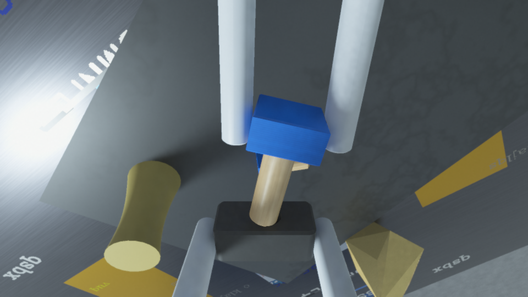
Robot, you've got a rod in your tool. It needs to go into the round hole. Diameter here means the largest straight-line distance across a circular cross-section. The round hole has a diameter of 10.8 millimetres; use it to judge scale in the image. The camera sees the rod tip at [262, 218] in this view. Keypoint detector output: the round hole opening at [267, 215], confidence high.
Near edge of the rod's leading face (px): [262, 226]
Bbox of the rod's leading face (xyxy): [252, 211, 272, 226]
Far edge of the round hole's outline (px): [267, 205]
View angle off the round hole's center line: 45 degrees
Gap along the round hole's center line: 2.8 mm
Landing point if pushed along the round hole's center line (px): [262, 224]
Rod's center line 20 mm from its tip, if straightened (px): [262, 176]

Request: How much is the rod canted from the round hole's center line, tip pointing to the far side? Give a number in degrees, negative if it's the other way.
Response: -4

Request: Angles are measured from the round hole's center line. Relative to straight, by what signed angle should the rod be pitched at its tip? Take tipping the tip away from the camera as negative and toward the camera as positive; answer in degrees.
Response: -4°

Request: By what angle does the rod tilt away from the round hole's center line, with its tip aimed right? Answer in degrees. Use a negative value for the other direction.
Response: -12

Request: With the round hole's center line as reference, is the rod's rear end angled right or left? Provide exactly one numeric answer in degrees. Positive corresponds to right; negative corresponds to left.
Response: 12

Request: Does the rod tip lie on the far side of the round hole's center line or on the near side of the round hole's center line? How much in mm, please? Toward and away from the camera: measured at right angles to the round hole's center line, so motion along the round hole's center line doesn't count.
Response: Near side, 4.7 mm
